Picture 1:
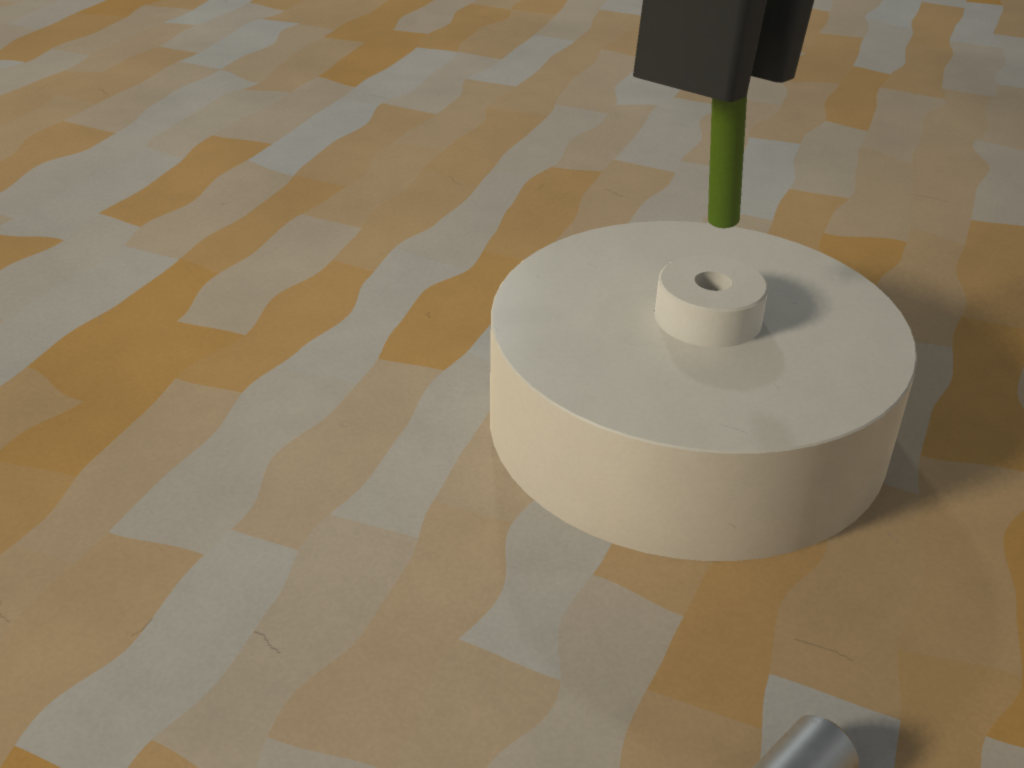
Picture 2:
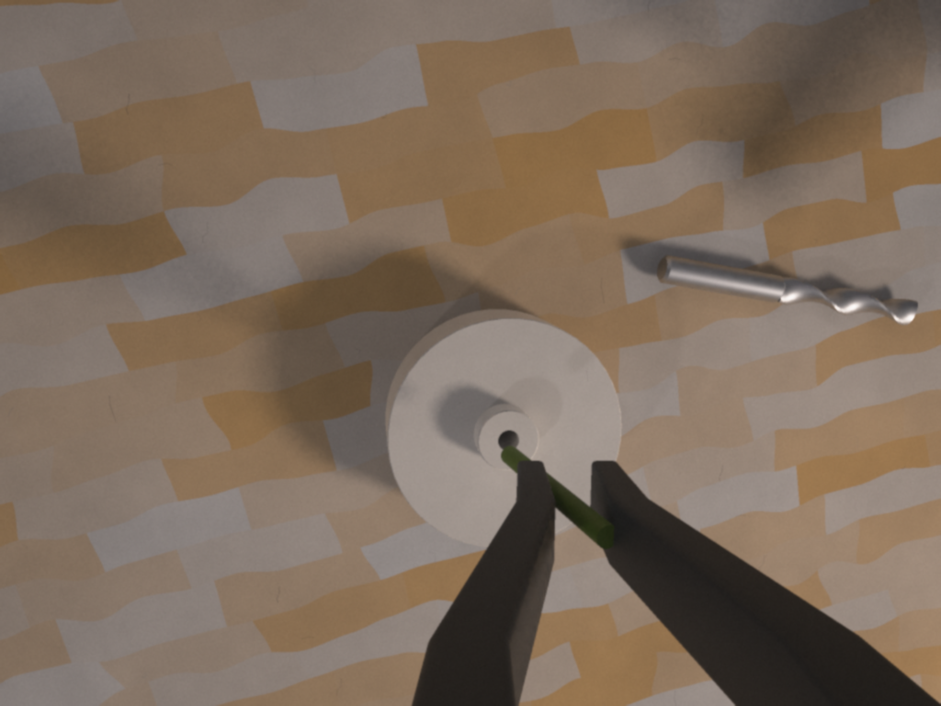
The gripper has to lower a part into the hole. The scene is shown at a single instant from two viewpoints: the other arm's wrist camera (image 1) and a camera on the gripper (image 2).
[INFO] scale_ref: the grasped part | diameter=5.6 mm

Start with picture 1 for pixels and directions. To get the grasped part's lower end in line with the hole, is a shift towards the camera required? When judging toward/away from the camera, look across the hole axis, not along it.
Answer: Yes
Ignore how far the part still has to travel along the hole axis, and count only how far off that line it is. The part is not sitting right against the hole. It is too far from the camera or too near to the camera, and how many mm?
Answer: Too far from the camera, by 2 mm.
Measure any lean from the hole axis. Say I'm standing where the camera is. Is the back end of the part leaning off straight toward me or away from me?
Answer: Toward
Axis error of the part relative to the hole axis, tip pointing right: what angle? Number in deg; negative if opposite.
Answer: +5
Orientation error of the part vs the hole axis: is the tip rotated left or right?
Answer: Right
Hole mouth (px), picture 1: [713, 281]
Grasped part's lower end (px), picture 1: [723, 218]
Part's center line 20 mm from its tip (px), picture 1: [728, 120]
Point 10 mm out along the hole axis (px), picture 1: [720, 232]
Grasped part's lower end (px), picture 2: [509, 454]
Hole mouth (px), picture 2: [508, 440]
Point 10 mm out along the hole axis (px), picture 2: [515, 450]
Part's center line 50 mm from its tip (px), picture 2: [591, 523]
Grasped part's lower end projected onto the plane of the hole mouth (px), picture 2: [502, 442]
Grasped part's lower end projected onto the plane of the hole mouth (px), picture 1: [715, 275]
